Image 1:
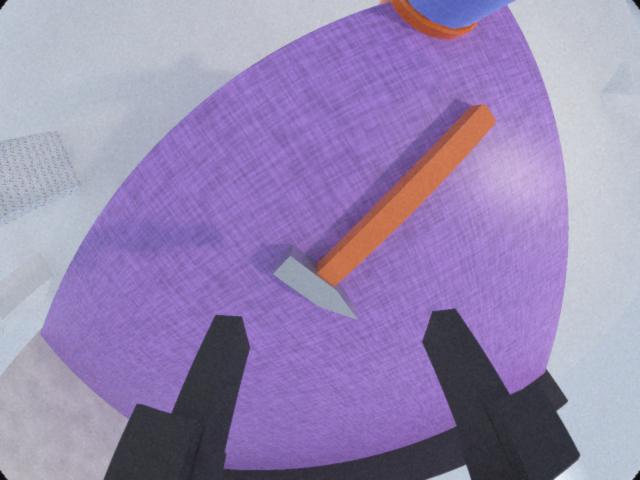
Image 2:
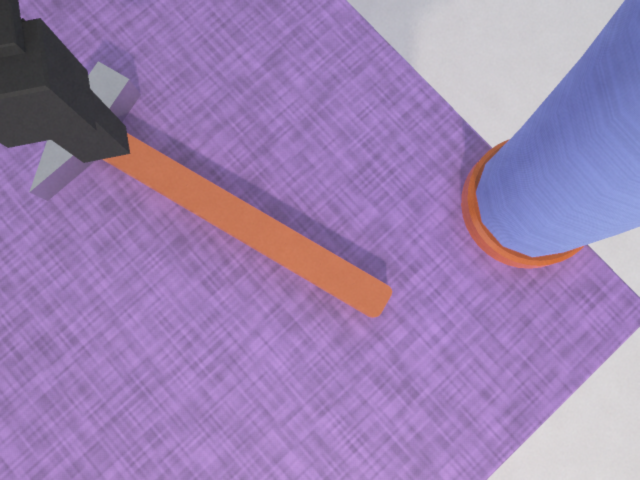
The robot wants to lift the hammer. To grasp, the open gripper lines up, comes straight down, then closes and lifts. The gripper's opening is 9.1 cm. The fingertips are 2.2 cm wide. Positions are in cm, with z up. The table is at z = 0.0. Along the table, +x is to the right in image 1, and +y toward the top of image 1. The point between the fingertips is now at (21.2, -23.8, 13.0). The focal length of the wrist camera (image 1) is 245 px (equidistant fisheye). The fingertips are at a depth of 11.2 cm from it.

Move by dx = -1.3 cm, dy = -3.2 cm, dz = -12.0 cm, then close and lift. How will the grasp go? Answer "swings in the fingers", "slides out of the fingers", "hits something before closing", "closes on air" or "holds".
holds
